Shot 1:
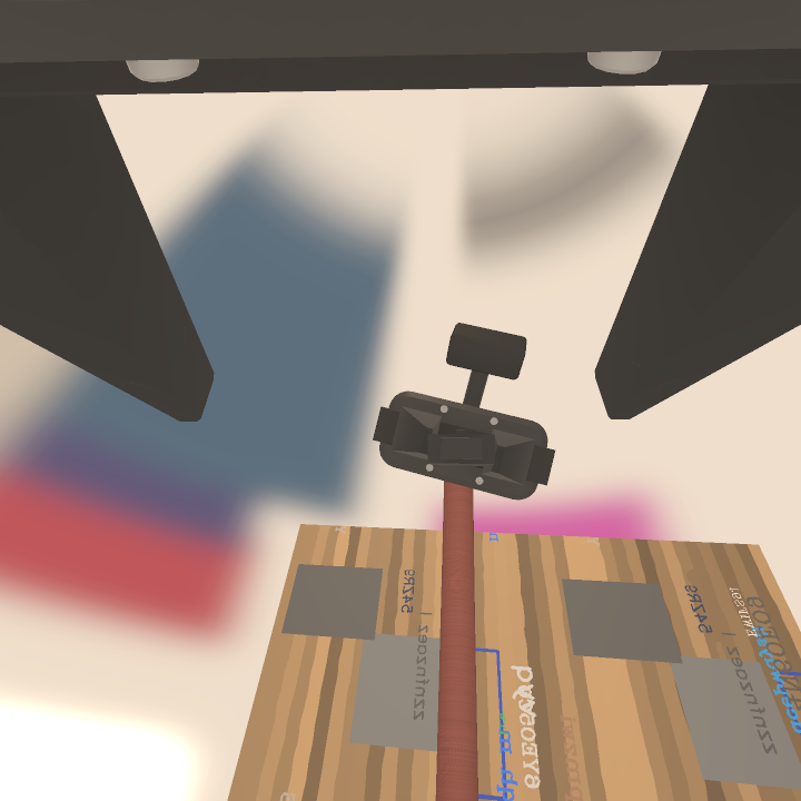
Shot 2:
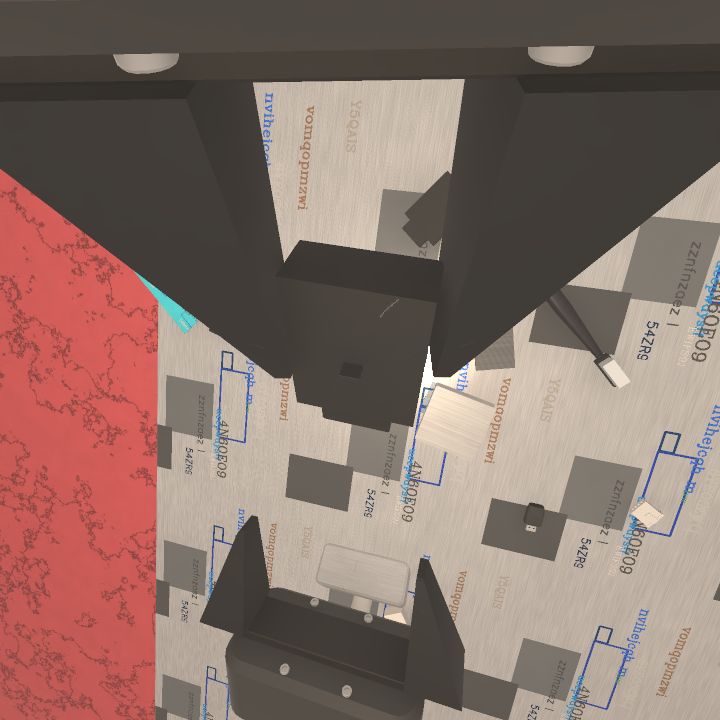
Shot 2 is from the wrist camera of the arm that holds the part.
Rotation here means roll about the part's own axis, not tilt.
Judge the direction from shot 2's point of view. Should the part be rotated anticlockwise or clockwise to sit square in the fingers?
Anticlockwise
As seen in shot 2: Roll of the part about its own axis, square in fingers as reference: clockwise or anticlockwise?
Clockwise
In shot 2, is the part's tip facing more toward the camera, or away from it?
Away
